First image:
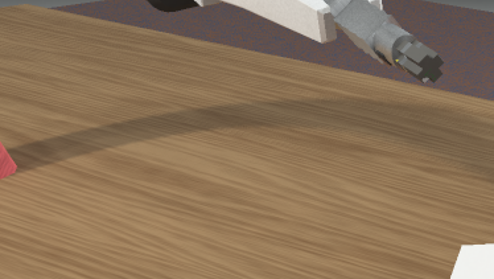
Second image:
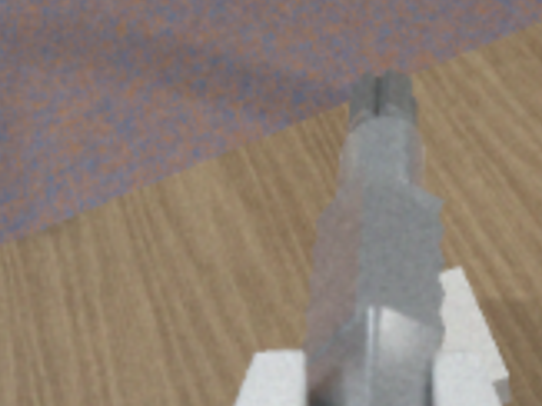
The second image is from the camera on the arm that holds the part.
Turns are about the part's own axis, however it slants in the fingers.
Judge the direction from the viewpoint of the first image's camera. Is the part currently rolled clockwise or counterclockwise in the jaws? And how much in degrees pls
Counterclockwise, 31°
